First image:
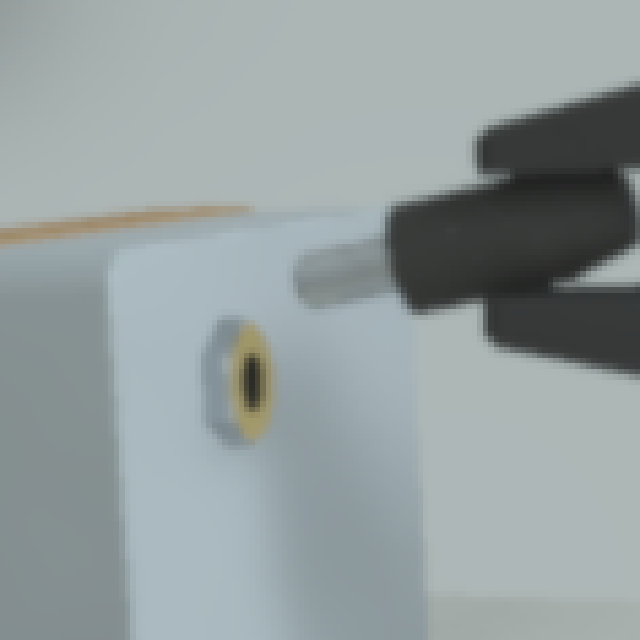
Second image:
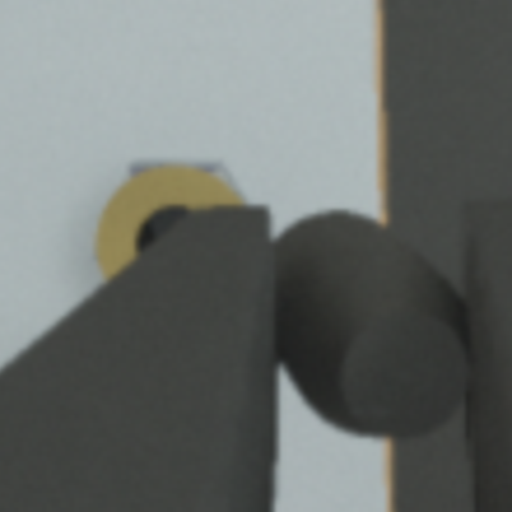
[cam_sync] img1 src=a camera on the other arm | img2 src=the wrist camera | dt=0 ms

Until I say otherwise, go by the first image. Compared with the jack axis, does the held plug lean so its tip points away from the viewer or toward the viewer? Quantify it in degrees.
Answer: Away, 1°

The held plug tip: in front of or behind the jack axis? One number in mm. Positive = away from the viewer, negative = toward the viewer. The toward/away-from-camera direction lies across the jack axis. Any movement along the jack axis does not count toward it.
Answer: 0

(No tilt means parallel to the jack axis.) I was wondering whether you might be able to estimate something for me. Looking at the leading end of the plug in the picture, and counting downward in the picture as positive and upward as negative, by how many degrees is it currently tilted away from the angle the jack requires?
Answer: +10°

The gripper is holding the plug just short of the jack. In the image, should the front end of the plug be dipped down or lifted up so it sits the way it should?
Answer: up
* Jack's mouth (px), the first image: (252, 382)
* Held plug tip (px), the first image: (301, 283)
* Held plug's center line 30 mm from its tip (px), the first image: (596, 217)
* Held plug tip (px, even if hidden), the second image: (308, 261)
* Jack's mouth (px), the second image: (176, 244)
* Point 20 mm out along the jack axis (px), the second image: (150, 305)
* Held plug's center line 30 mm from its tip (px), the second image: (393, 362)
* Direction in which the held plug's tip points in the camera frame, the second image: [-0.20, -0.19, 0.96]
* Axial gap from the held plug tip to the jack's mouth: 6 mm
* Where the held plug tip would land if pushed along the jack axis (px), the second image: (309, 246)
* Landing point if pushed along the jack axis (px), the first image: (248, 285)
